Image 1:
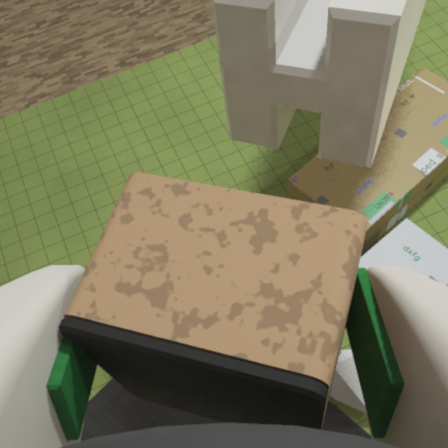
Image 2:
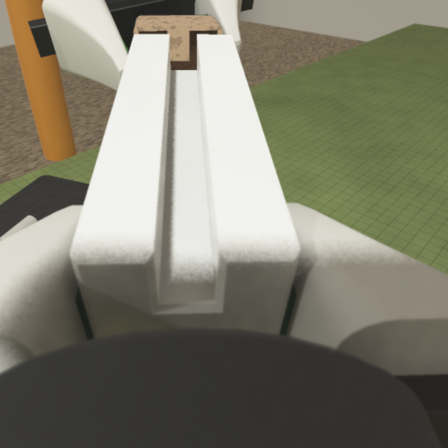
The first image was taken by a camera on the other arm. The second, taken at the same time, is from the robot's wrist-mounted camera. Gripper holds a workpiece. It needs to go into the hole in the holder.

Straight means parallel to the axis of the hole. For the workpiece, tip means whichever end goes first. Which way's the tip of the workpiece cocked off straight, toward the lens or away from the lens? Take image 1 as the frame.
Toward

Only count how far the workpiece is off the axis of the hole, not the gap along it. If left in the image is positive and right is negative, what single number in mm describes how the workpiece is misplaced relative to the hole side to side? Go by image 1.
+2 mm

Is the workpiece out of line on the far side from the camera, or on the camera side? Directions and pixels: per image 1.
On the camera side, 6 mm.

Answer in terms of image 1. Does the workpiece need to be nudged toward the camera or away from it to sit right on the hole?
Away from it

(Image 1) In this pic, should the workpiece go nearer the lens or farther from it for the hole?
Farther

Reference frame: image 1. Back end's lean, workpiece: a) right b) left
a
